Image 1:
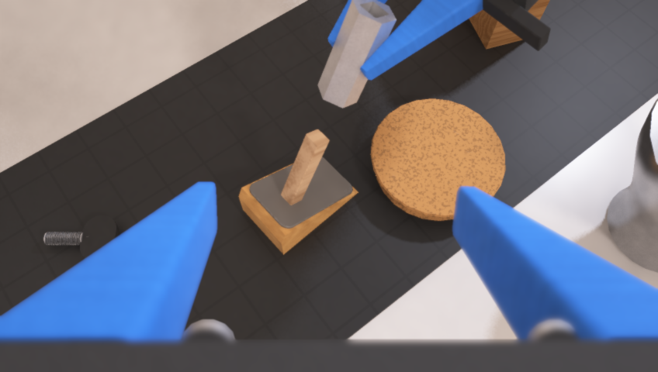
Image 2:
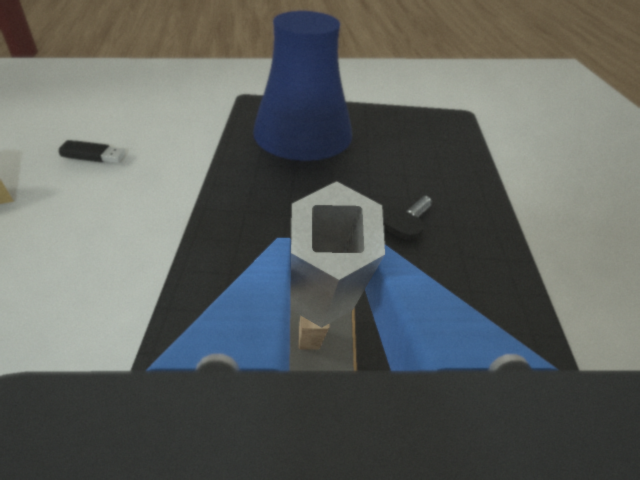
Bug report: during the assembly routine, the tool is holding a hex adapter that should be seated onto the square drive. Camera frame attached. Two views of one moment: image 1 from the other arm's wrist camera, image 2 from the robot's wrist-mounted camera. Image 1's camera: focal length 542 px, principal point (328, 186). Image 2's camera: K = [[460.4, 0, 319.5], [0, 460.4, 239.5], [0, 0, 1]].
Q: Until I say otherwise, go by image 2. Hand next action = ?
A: It's lined up and straight, so push it straight on.
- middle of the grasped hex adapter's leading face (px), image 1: (337, 94)
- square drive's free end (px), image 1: (317, 137)
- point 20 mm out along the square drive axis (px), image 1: (330, 108)
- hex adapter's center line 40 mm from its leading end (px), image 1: (368, 23)
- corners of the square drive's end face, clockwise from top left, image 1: (305, 134), (317, 128), (330, 140), (317, 146)
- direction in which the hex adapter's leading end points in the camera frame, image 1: [-0.33, 0.64, 0.69]
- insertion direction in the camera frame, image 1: [-0.33, 0.64, 0.69]
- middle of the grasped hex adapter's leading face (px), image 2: (321, 292)
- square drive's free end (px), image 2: (315, 314)
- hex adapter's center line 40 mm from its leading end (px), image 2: (334, 241)
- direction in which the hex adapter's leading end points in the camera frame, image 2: [-0.06, 0.37, 0.93]
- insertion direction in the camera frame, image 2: [-0.06, 0.37, 0.93]
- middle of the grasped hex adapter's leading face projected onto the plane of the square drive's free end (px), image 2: (315, 314)
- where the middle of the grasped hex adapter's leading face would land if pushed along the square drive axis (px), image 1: (317, 137)
